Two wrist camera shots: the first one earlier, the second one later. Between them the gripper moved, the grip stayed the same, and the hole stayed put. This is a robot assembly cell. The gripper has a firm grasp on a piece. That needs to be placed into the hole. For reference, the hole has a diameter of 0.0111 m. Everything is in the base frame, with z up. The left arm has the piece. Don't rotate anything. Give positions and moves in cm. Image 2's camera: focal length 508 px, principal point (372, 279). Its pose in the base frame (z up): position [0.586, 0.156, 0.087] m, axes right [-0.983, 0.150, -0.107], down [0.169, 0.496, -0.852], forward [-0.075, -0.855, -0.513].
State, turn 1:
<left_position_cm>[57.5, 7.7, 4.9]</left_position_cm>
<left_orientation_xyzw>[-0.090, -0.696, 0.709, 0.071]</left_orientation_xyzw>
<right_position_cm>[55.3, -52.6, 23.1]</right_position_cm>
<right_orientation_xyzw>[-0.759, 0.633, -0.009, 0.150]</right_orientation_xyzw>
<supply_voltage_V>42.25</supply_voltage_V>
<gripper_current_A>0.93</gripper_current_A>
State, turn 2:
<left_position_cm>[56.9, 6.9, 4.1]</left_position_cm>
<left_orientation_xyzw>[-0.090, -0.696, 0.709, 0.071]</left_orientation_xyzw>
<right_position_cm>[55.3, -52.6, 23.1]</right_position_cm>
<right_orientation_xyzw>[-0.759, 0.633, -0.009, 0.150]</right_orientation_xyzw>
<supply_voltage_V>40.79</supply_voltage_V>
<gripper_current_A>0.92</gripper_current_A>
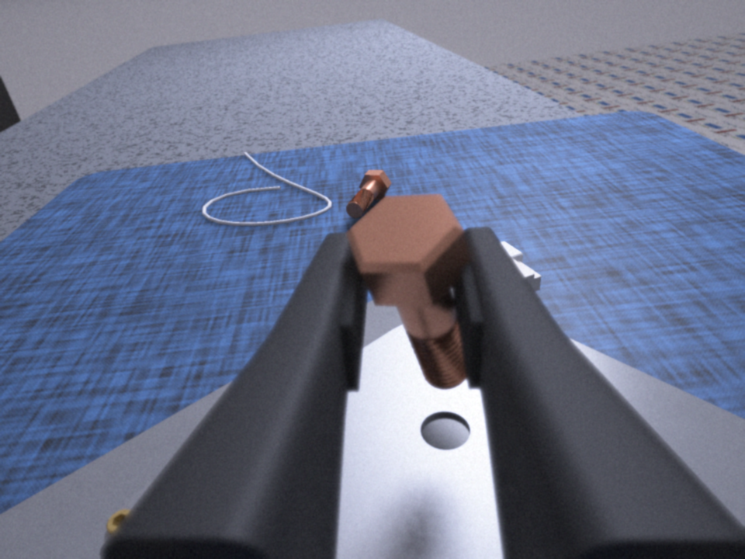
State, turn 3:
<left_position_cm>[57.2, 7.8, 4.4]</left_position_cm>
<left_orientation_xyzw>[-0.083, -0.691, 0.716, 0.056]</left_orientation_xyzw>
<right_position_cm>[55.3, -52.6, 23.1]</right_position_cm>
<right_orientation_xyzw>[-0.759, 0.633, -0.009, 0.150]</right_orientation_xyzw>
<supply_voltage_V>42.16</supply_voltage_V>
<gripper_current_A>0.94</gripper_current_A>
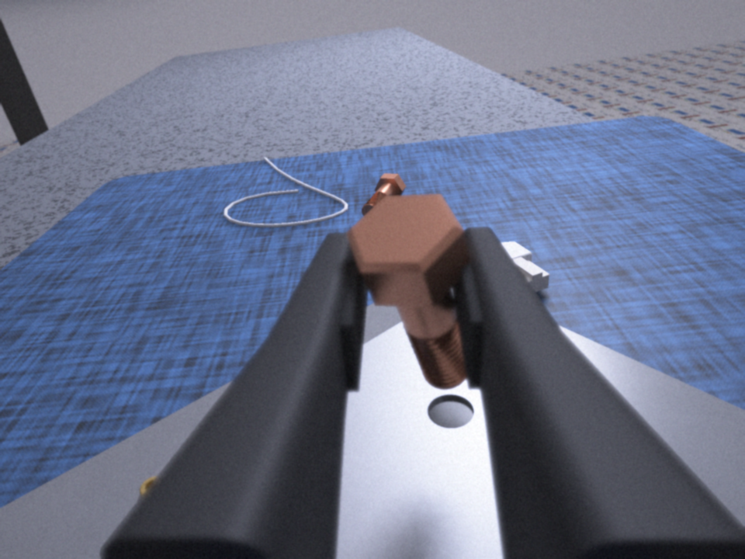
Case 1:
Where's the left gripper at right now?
[57.2, 7.8, 4.4]
